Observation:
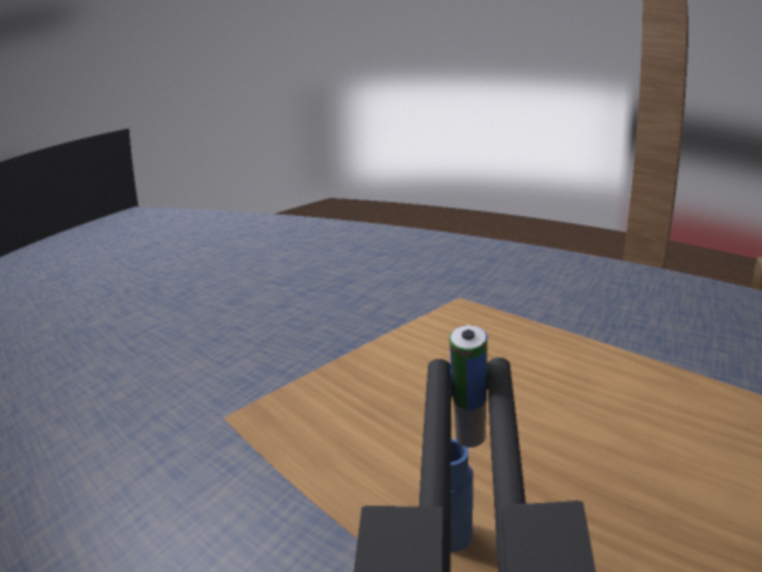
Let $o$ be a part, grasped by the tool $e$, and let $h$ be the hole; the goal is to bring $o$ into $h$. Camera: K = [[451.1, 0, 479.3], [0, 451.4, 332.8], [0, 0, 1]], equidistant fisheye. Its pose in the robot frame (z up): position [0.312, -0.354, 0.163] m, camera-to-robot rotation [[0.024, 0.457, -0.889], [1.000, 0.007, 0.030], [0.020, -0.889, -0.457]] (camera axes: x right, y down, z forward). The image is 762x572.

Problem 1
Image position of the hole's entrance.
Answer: x=448, y=451
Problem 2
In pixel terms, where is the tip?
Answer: x=470, y=435
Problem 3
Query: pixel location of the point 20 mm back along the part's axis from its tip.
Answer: x=469, y=396
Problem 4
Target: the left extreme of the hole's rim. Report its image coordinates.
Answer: x=432, y=451
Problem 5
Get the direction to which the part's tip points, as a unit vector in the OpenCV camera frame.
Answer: [0.00, 0.77, 0.64]
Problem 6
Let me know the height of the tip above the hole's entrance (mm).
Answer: 12.5
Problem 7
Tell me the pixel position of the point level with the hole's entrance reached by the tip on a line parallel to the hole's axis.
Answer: x=470, y=462
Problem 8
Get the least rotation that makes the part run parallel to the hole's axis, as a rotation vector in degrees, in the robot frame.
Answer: [-2, -12, 0]
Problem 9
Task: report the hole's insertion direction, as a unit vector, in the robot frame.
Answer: [0.00, 0.00, -1.00]
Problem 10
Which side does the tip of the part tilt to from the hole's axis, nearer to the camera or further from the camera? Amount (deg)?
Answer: 12.4 degrees further
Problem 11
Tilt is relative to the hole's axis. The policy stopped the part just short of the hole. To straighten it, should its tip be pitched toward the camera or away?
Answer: Its tip should be pitched toward the camera.
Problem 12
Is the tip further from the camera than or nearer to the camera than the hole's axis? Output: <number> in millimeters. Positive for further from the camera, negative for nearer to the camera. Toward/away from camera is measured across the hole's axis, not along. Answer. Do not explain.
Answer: -6.0
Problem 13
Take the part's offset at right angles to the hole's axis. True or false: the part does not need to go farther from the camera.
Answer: False
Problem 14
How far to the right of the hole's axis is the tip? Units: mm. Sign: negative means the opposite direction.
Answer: 7.8
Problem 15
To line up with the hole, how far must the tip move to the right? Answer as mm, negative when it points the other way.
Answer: -7.8
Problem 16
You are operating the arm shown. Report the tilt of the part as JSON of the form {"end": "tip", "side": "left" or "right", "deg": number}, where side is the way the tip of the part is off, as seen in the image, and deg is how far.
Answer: {"end": "tip", "side": "right", "deg": 1.7}
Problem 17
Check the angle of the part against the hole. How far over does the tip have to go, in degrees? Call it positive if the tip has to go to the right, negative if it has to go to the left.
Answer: -1.7°
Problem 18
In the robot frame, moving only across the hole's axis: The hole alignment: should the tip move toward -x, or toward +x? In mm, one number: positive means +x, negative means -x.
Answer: -5.8
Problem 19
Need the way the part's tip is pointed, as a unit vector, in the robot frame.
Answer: [-0.22, 0.03, -0.98]
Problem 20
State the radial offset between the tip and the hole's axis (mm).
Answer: 9.9
